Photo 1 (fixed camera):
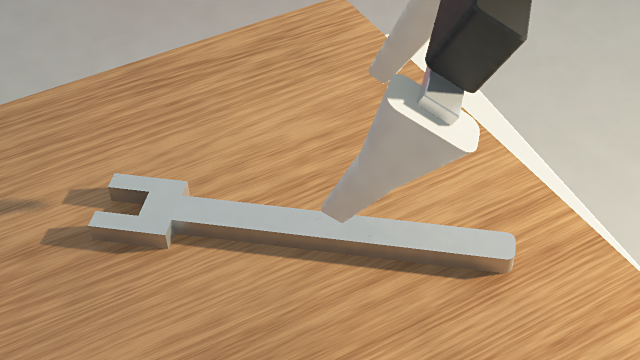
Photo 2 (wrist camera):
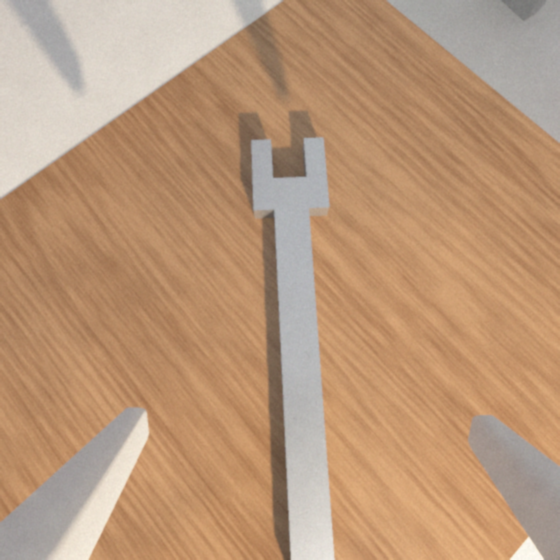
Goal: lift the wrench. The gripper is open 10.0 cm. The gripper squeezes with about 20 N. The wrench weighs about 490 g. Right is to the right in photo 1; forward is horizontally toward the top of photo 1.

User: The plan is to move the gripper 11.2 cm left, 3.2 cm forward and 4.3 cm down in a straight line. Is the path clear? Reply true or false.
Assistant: true
